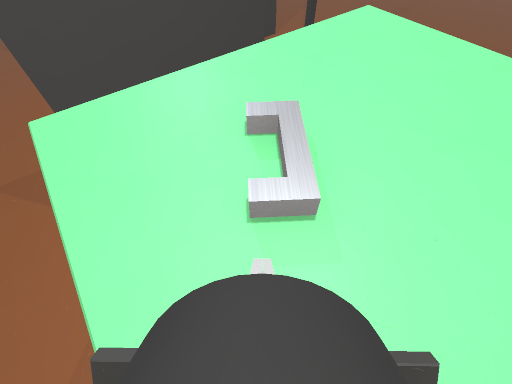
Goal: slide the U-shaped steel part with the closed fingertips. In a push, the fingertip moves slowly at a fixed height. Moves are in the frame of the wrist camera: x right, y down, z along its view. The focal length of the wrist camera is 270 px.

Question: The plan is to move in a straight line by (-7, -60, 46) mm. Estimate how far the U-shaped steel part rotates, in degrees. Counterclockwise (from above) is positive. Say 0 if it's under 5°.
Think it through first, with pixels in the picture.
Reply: The push goes from (262, 265) to (251, 175).
In the picture, it goes mostly up.
The center of mass is at (284, 151).
The push's line passes left of the center of mass.
Pushing up, left of the center of mass, turns it clockwise.
Answer: -13

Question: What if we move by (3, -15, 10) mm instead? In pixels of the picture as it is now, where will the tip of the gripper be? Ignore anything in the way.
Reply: (266, 238)

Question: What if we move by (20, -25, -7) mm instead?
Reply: (294, 227)
